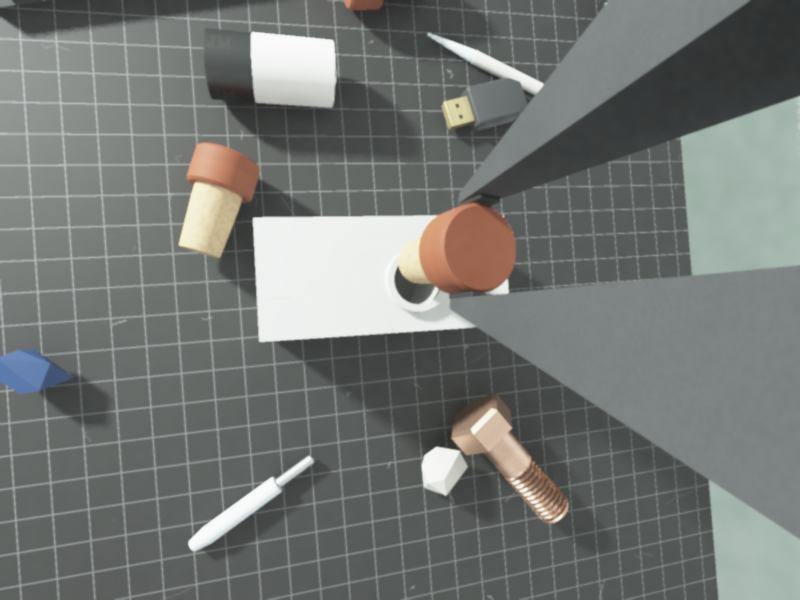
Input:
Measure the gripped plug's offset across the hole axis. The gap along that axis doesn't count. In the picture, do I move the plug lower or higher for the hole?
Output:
Move it lower in the picture.
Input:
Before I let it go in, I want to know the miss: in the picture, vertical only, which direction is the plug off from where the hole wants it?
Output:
Up
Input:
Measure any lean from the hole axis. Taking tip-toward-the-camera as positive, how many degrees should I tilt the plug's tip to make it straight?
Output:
-10 degrees
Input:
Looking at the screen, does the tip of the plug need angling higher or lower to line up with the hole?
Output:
Lower
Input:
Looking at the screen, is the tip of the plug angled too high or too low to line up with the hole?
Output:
Too high
